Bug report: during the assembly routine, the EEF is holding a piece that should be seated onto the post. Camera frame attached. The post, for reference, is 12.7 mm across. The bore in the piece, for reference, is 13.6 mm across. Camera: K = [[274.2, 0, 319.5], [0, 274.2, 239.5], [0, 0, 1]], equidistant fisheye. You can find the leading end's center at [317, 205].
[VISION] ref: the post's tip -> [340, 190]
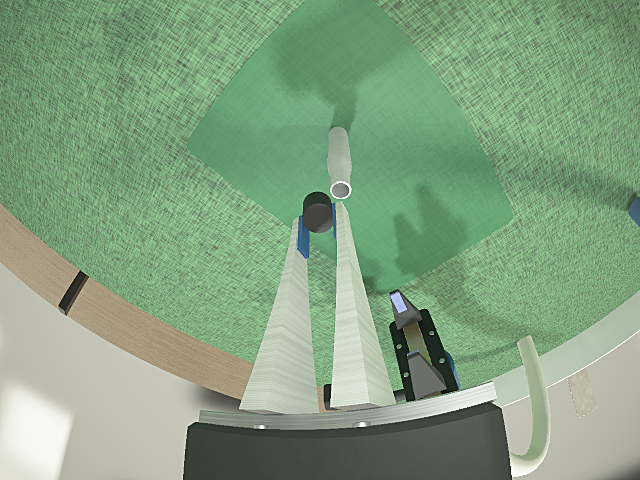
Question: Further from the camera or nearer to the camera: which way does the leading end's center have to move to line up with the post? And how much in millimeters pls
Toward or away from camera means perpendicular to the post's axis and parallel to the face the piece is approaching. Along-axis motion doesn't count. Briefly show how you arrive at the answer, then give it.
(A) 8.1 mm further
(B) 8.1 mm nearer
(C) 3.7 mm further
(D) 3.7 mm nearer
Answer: Leading end at [317, 205], post at [340, 190]
Gap along the axis ≈ 10.3 mm
Pushed straight on, it lands at [318, 195]
Its miss has a component of 5.2 px further from the camera
Scale that way ≈ 1.42 px/mm
Offset = 5.2 / 1.42 = 3.7 mm
Final answer: D

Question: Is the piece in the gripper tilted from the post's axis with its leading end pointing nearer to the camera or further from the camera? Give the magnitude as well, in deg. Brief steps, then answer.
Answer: If it were straight, the piece would be seen about 35° from end-on
It's seen about 21° from end-on
Its rear end leans 35 - 21 = 14° nearer to the camera, so its leading end points further from the camera
Final answer: Further, 14°

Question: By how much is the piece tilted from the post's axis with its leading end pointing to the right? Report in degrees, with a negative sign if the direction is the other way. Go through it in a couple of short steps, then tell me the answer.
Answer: Leading end at [317, 205]
10 mm back along its center line: [318, 211]
If it were straight, that would be at [316, 215]
The difference has a component of 1.7 px to the right
At about 1.86 px/mm, that's 1.7 / 1.86 = 0.9 mm
Its rear end leans asin(0.9 / 10) = 5° that way, so its leading end points to the left
Final answer: -5

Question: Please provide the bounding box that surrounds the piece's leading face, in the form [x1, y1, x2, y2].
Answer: [302, 191, 331, 218]

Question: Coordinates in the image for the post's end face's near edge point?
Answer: [341, 181]

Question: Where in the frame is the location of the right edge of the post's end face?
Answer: [351, 190]

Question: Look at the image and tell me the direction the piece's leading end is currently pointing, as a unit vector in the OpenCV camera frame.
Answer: [-0.05, -0.47, 0.88]

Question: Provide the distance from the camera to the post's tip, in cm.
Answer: 16.3 cm

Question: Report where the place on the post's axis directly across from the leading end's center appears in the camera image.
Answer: [341, 200]
